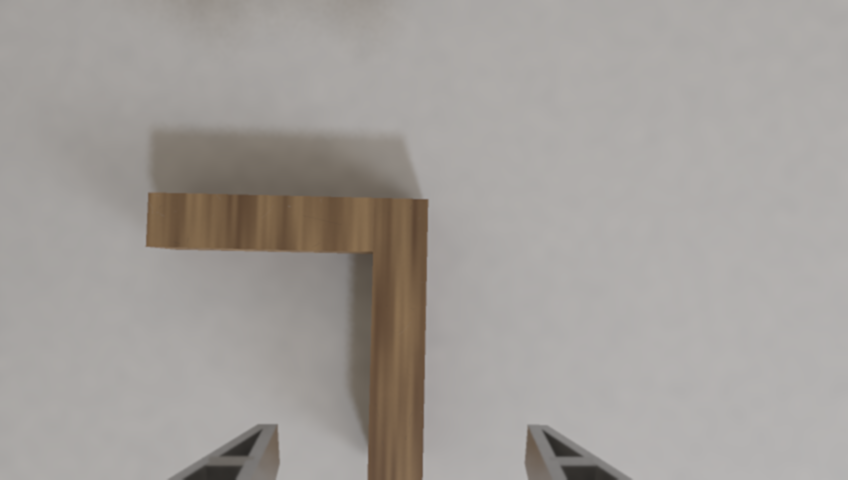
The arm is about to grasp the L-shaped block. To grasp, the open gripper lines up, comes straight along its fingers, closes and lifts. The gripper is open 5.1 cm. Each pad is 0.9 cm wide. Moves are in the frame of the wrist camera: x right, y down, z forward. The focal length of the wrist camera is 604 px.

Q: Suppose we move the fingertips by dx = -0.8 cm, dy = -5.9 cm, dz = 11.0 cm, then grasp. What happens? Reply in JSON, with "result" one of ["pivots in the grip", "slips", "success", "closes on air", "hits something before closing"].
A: {"result": "hits something before closing"}

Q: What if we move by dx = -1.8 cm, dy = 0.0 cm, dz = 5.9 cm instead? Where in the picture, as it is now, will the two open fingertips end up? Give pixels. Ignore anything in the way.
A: (266, 377) and (434, 378)
